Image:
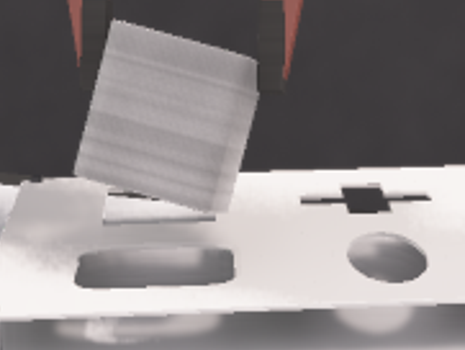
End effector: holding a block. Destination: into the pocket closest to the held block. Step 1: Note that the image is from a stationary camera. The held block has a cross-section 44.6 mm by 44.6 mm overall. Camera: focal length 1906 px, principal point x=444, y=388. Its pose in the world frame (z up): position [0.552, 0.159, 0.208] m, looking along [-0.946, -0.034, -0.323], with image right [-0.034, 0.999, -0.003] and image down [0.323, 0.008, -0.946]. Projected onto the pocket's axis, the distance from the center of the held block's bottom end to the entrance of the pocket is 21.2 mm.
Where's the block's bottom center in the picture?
x=152, y=194

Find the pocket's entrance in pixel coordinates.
x=155, y=264

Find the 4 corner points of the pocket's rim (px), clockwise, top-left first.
x=80, y=247, x=232, y=242, x=235, y=282, x=71, y=288

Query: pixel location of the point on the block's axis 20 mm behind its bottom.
x=168, y=133

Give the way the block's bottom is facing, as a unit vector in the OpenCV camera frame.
[-0.27, 0.96, 0.10]

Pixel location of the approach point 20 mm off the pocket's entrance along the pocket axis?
x=152, y=202

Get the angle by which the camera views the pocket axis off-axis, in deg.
75.1°

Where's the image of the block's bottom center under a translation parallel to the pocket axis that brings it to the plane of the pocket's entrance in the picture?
x=155, y=259

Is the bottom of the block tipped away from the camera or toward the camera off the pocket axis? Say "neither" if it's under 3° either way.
toward

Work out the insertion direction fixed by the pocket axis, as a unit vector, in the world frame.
[0.00, 0.00, -1.00]

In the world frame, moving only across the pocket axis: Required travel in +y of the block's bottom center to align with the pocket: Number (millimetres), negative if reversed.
+1.0

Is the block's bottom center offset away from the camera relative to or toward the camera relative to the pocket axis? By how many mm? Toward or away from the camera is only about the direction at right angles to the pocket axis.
Unclear from this view: somewhere between 4.0 mm away and 18.0 mm away. I'd look again from closer, or from another side.

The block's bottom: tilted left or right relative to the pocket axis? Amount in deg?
left, 17.5°

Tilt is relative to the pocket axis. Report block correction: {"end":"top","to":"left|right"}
{"end":"top","to":"left"}

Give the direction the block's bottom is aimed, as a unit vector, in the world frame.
[0.22, -0.26, -0.94]

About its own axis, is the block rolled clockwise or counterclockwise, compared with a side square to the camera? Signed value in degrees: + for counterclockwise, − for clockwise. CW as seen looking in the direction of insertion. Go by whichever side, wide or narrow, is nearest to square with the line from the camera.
-12.3

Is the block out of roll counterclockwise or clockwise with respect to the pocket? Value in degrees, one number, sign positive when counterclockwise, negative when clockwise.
-12.8

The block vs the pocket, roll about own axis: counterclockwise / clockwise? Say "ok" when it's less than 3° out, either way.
clockwise

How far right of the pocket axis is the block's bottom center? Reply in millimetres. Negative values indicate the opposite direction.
+0.2

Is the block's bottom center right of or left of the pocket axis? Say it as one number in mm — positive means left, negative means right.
-0.2
